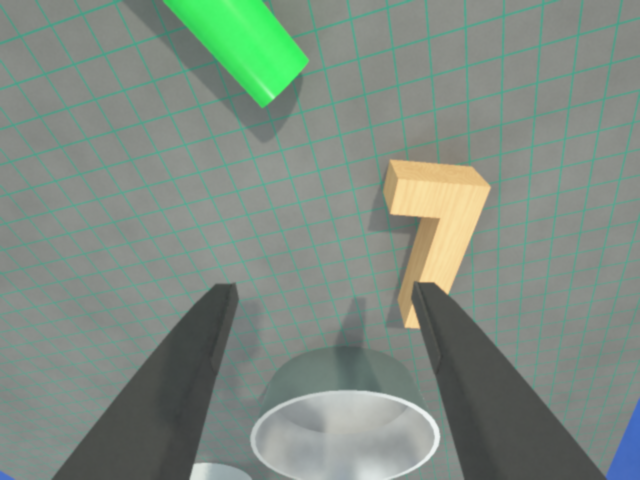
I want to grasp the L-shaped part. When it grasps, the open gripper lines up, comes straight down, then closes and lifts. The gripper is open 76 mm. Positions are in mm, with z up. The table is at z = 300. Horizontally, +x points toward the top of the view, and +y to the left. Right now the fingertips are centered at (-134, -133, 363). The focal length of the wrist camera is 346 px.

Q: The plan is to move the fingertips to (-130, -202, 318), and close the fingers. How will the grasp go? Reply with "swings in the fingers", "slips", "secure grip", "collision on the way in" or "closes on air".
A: secure grip
